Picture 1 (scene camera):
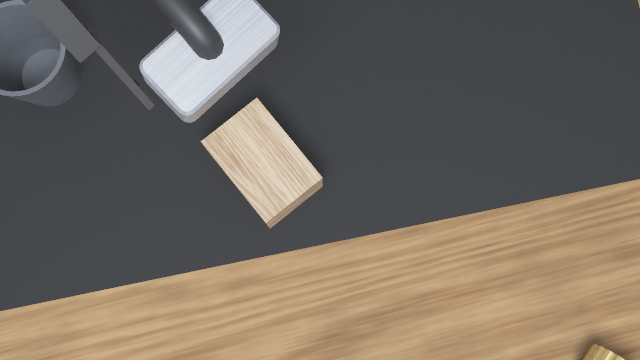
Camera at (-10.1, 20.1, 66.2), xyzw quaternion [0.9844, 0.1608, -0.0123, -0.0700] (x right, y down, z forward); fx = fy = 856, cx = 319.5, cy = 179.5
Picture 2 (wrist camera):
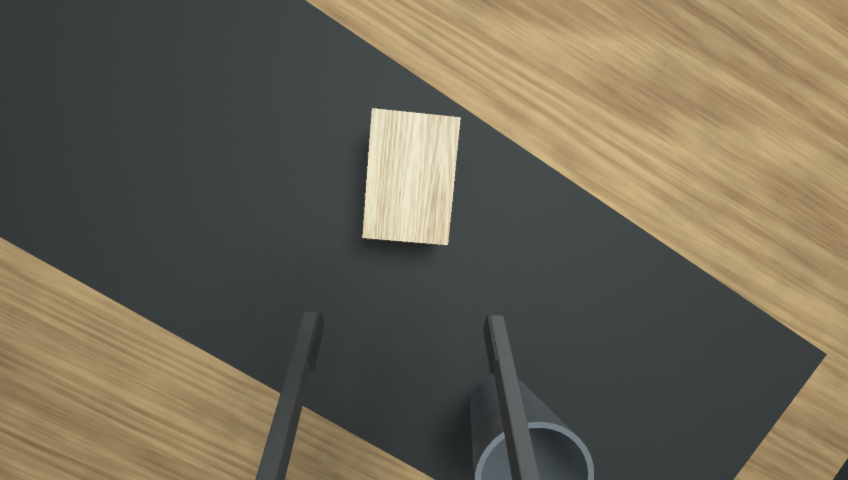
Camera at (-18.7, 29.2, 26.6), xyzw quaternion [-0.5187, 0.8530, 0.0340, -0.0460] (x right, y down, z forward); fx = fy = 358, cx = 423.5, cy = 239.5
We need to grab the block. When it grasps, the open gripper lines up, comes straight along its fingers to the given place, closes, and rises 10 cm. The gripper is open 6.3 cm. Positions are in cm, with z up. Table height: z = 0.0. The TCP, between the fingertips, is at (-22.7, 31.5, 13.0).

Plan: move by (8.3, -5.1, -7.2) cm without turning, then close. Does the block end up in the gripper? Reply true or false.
false
